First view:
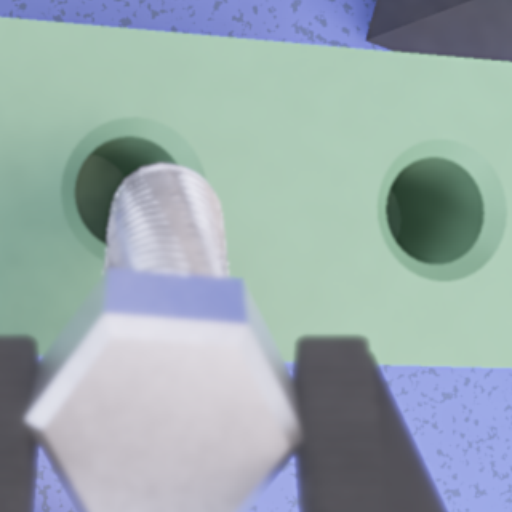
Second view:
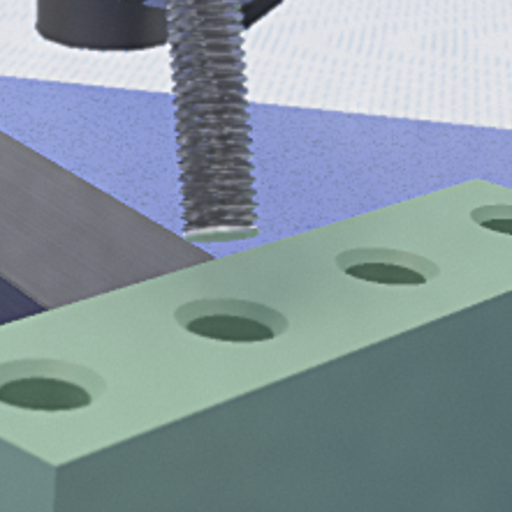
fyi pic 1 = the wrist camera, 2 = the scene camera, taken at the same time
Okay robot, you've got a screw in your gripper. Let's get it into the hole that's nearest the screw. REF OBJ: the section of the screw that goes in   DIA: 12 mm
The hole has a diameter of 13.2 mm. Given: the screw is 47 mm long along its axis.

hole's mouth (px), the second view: (231, 319)
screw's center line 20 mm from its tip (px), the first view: (166, 291)
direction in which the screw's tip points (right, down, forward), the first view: [0.00, -0.32, 0.95]
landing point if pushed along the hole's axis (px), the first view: (136, 219)
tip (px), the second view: (221, 237)
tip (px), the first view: (166, 214)

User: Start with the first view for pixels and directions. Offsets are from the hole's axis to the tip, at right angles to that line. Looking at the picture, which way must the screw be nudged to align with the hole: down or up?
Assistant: Up

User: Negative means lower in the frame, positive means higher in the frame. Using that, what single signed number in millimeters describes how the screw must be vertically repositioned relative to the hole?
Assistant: +3.0 mm
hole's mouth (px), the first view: (135, 192)
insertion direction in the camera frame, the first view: [-0.28, 0.08, 0.96]
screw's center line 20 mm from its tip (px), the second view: (211, 105)

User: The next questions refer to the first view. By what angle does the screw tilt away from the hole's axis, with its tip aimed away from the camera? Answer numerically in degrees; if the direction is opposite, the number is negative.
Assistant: 20.4

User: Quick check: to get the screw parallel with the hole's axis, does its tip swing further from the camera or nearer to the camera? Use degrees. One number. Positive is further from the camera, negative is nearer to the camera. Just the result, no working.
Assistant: -20.4
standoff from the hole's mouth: 12.2 mm

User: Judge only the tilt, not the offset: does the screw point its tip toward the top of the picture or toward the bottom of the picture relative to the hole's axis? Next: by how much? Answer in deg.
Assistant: 20.1° up
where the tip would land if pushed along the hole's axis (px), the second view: (214, 313)
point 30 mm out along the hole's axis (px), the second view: (248, 127)
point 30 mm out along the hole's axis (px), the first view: (216, 174)

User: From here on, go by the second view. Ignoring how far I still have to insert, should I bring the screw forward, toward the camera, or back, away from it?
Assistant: I should bring it forward.

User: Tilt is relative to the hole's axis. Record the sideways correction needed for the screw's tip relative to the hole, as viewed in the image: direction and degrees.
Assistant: Left, 9.4°

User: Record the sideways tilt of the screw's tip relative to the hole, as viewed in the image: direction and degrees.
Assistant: Right, 9.4°
